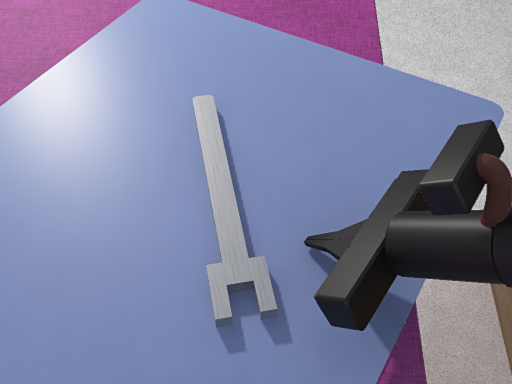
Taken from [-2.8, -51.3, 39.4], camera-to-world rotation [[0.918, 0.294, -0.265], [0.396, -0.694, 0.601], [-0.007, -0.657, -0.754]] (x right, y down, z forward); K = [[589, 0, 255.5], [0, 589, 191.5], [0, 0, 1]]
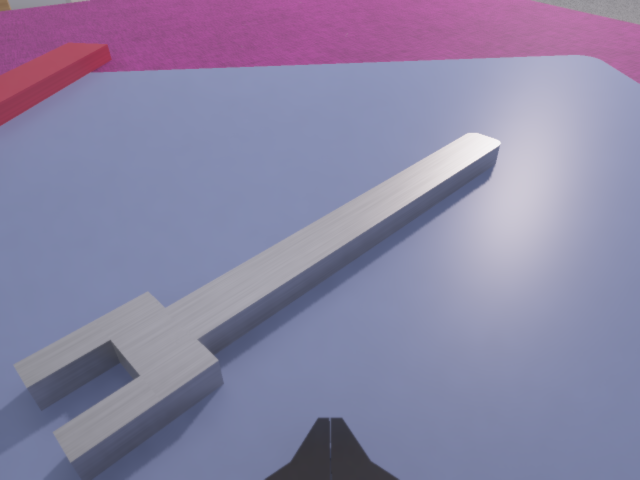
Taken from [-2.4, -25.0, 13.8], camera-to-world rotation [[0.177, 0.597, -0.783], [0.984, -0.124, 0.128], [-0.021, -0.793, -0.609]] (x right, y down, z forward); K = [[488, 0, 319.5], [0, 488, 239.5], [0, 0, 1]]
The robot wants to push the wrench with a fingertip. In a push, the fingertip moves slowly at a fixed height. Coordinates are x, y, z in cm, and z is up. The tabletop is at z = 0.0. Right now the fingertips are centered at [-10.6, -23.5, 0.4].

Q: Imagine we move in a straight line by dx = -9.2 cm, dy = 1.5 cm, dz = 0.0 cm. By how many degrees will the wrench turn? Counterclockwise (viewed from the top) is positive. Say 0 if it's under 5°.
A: 0

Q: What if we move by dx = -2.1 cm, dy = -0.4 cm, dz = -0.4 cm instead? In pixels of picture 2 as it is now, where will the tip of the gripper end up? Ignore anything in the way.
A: [306, 376]

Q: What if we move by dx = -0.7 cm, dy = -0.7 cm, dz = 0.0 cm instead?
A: [304, 407]
